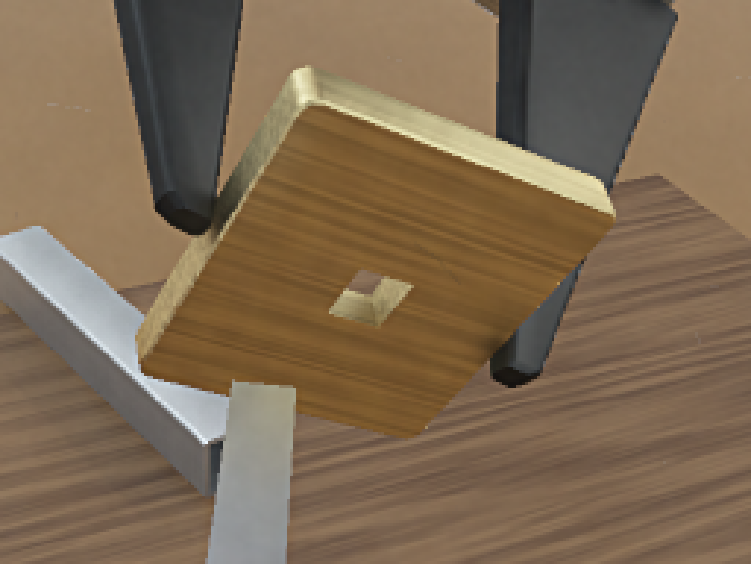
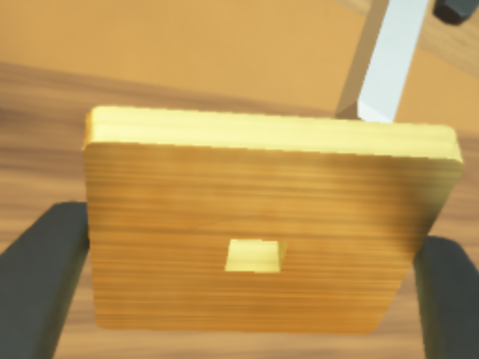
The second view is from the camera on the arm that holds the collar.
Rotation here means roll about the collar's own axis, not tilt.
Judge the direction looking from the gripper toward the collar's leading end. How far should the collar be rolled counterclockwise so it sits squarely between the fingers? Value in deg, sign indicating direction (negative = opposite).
4
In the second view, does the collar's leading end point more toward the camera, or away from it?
away
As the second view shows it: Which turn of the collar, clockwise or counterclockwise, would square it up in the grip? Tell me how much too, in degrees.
counterclockwise, 4°
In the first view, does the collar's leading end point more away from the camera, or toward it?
toward
